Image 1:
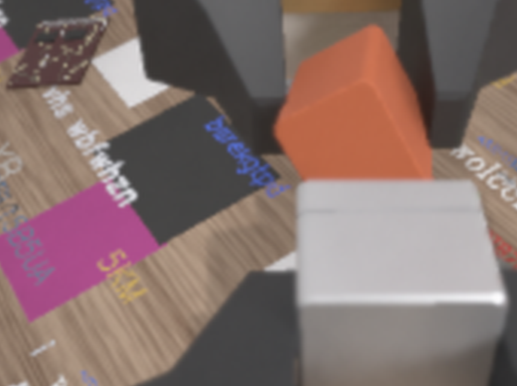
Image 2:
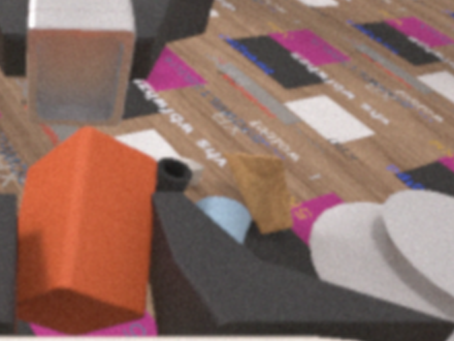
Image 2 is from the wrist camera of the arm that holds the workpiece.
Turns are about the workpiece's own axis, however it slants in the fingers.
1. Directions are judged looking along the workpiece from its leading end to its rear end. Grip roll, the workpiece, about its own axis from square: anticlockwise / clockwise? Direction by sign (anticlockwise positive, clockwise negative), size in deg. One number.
29

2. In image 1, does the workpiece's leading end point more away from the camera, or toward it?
toward
